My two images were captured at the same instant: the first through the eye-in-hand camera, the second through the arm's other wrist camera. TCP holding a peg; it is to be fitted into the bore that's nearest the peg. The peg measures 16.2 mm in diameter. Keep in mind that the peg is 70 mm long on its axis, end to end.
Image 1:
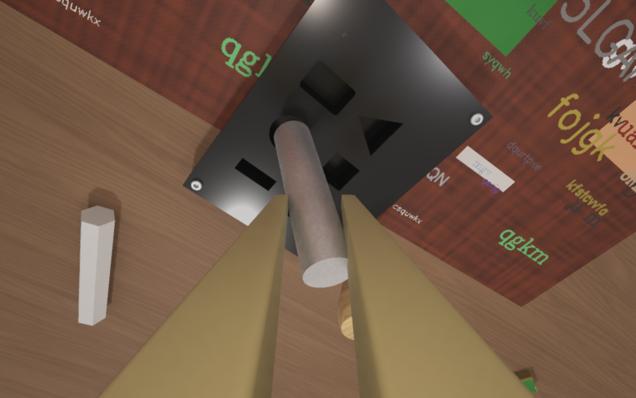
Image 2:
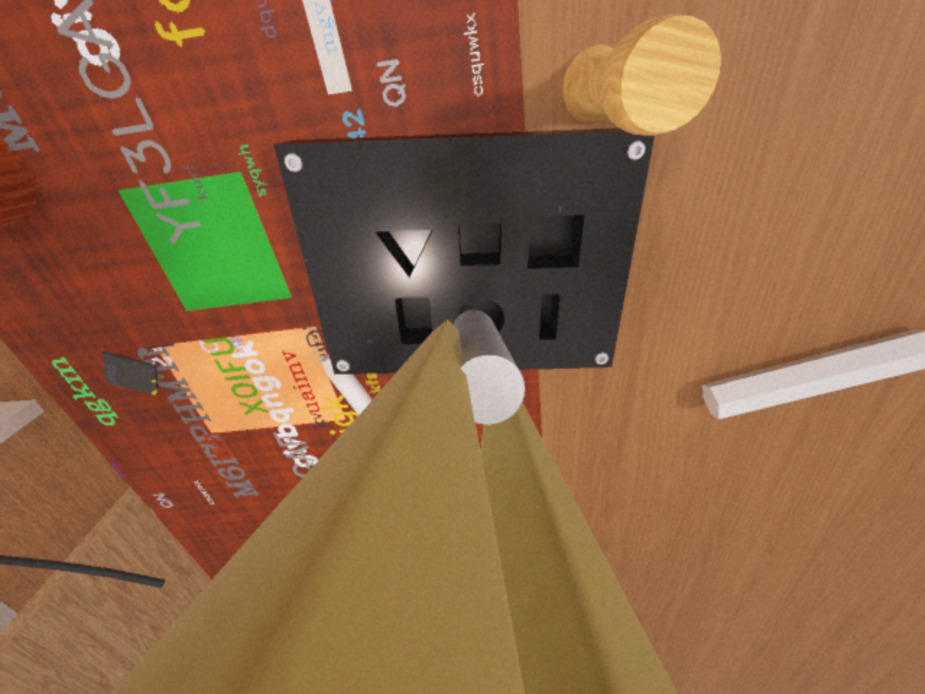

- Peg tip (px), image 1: (292, 136)
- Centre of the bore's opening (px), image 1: (289, 135)
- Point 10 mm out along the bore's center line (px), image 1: (287, 143)
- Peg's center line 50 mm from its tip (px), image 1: (315, 222)
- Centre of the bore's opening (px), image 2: (481, 319)
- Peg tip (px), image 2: (473, 330)
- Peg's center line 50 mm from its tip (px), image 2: (482, 365)
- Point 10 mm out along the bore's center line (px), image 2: (482, 331)
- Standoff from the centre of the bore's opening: 8.7 mm
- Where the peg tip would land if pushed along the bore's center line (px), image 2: (473, 320)
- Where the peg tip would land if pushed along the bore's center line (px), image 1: (293, 129)

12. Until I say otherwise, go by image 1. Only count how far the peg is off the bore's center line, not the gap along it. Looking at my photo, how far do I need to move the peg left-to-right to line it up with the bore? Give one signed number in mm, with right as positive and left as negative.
-1.5 mm

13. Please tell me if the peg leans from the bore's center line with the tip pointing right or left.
Left

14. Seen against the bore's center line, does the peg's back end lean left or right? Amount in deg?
Right, 14°

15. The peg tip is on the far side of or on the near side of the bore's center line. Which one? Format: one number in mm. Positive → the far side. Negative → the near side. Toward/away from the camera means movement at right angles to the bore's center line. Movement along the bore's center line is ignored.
-3.0

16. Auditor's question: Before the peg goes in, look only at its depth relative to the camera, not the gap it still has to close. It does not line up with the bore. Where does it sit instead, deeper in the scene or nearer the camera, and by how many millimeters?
Nearer the camera, 3.0 mm

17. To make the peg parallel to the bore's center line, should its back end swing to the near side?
Yes

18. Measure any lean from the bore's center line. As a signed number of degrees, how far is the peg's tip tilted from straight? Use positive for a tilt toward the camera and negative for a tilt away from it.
+12°
